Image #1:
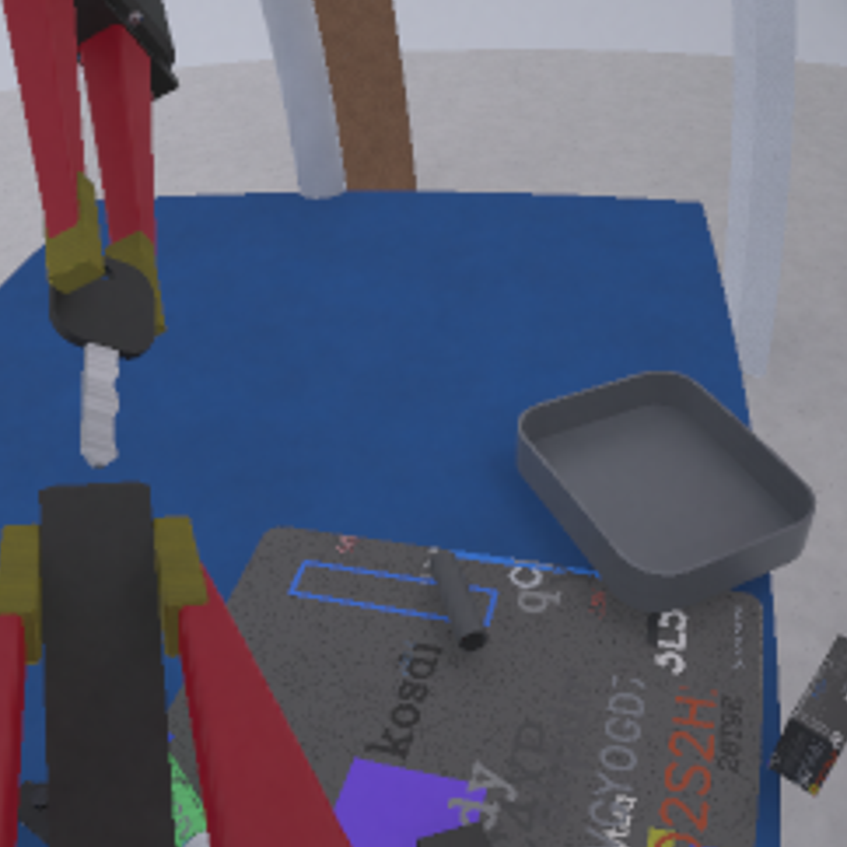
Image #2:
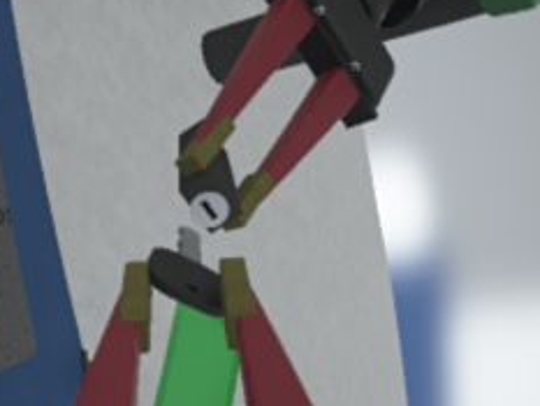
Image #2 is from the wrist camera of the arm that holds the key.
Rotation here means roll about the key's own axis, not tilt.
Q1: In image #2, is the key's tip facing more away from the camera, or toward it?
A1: away
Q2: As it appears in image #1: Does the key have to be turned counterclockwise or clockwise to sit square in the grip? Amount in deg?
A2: clockwise, 30 deg
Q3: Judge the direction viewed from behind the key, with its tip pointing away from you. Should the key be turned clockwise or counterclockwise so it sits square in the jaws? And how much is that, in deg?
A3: counterclockwise, 30 deg
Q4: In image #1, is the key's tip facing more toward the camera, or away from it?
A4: toward
